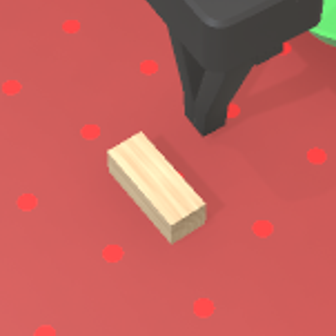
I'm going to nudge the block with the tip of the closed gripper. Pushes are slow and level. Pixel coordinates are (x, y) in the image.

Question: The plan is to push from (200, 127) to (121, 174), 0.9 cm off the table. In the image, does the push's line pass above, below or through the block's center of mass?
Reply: Above it

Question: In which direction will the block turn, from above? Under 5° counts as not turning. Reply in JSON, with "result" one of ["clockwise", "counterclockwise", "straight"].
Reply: {"result": "counterclockwise"}
